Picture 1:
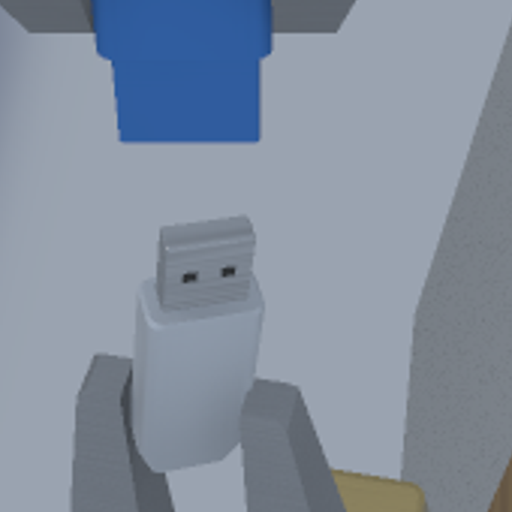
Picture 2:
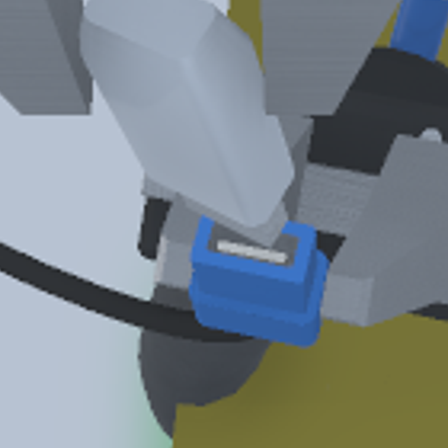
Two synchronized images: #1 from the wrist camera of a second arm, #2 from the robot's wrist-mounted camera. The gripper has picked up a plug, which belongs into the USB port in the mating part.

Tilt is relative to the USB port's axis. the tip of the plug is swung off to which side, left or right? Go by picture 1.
right
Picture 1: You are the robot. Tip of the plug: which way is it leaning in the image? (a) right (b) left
a
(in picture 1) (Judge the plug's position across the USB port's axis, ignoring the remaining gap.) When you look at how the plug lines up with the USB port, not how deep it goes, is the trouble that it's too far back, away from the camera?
Yes
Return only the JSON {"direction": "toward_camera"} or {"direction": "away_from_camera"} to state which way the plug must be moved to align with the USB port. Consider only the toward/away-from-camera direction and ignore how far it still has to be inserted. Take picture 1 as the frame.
{"direction": "toward_camera"}
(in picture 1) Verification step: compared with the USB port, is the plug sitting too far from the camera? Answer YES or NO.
YES
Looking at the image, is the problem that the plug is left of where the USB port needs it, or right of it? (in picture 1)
It's right of it.
